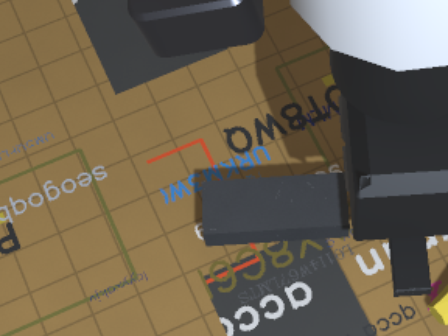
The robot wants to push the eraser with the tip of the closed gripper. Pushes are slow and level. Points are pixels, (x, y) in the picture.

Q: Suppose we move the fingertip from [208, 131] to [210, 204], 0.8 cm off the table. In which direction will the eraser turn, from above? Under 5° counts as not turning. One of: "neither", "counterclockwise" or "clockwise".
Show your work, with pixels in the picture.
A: In the picture, it goes mostly down.
The center of mass is at [275, 209].
The push's line passes left of the center of mass.
Pushing down, left of the center of mass, turns it counterclockwise.
Answer: counterclockwise
